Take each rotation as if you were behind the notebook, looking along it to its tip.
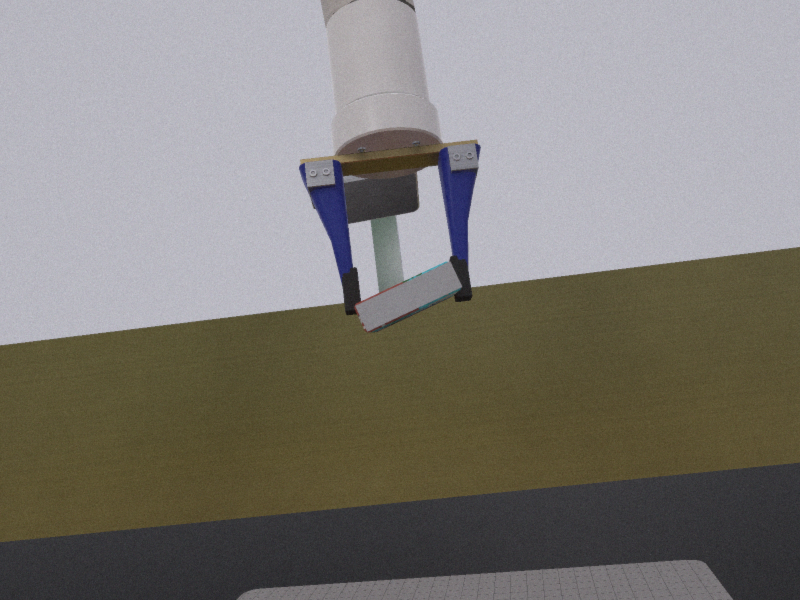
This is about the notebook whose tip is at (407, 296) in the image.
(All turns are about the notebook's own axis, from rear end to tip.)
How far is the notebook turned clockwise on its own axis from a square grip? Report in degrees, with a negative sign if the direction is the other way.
+18
